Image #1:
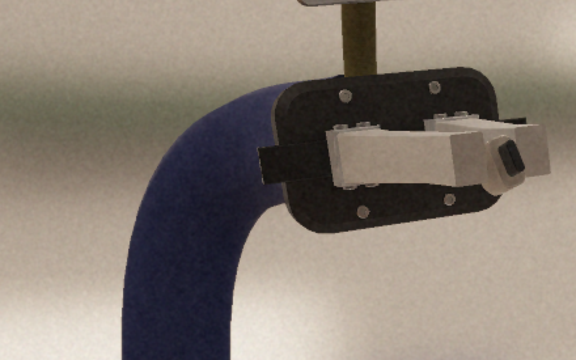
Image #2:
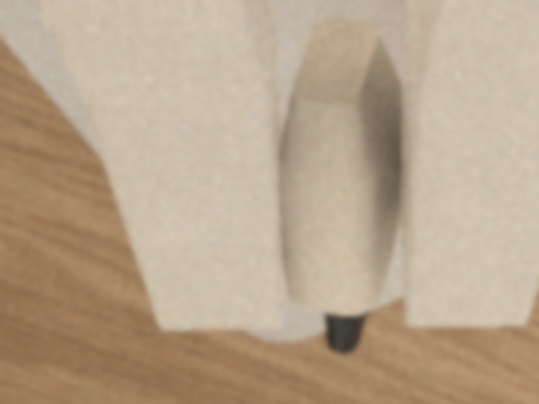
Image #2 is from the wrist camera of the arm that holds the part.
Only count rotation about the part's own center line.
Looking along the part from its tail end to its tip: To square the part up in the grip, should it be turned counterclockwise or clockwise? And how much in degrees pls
Counterclockwise, 13°

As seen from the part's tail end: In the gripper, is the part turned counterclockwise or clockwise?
Clockwise
